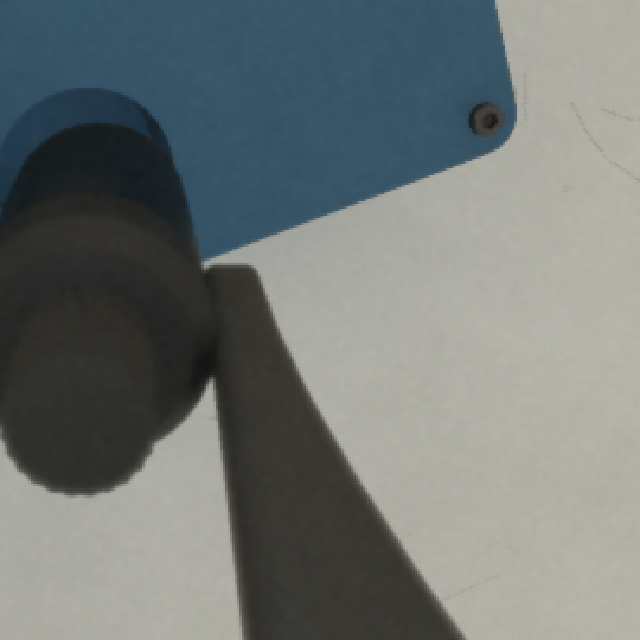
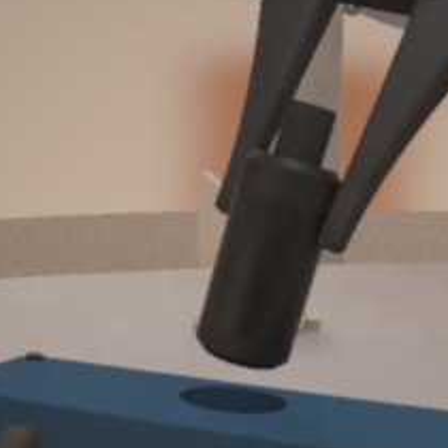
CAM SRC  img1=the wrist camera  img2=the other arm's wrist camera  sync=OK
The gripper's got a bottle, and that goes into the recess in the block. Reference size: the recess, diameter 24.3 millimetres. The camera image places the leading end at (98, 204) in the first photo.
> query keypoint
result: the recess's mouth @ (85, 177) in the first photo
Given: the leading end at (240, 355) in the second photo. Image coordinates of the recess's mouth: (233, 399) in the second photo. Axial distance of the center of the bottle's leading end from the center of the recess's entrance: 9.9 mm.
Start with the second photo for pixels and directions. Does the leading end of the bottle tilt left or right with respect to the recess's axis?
Left

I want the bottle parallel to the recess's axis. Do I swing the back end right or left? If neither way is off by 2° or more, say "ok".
Left

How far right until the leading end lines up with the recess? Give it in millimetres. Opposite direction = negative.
-1

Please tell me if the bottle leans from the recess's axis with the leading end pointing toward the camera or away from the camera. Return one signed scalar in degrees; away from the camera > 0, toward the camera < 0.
6.1

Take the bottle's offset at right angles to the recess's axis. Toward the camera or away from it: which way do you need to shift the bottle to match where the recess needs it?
Toward
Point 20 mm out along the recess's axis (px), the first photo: (115, 218)
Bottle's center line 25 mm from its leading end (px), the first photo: (92, 271)
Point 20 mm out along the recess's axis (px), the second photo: (241, 310)
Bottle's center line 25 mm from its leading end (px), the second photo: (271, 246)
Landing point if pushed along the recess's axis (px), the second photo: (236, 398)
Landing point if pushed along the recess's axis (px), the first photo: (85, 184)

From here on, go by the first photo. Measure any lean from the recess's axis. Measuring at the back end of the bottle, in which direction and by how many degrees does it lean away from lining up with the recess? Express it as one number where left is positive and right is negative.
+11.9°
